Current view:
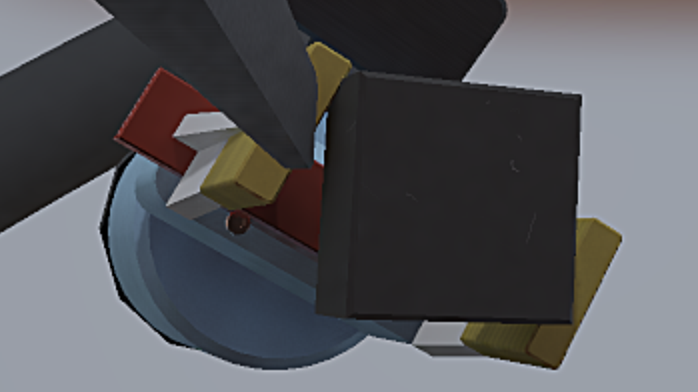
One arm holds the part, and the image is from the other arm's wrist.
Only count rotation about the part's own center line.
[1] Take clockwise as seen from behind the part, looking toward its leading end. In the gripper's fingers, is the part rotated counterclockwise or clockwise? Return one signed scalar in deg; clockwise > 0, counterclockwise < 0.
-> 27

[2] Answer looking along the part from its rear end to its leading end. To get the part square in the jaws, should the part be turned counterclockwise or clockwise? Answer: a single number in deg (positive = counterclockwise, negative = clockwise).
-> 27

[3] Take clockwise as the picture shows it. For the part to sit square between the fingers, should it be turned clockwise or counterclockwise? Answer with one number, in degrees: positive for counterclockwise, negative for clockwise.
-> -27
